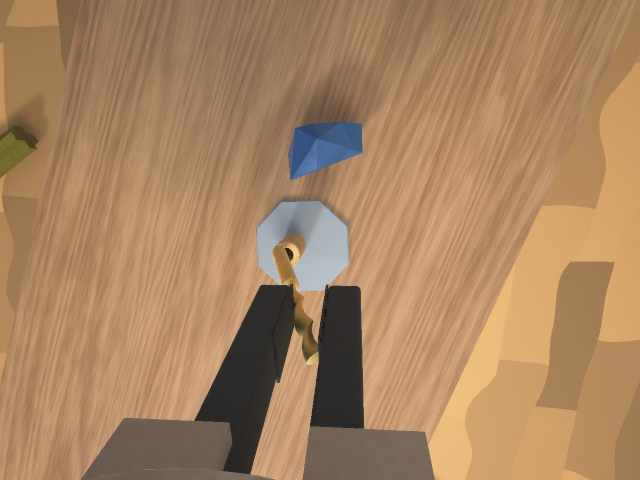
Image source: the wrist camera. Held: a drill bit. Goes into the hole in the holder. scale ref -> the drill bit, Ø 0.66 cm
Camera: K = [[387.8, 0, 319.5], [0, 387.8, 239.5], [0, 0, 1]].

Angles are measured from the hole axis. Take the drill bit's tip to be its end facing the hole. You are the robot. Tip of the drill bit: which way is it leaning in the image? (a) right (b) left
b
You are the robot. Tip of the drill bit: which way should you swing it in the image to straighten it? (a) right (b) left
a
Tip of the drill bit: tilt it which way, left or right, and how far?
18° to the right
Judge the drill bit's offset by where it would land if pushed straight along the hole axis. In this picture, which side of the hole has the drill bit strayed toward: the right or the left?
It has strayed toward the left.
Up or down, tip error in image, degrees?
Up 11°
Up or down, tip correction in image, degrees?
Down 11°
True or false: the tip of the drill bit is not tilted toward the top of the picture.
False
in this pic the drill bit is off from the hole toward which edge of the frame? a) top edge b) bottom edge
a
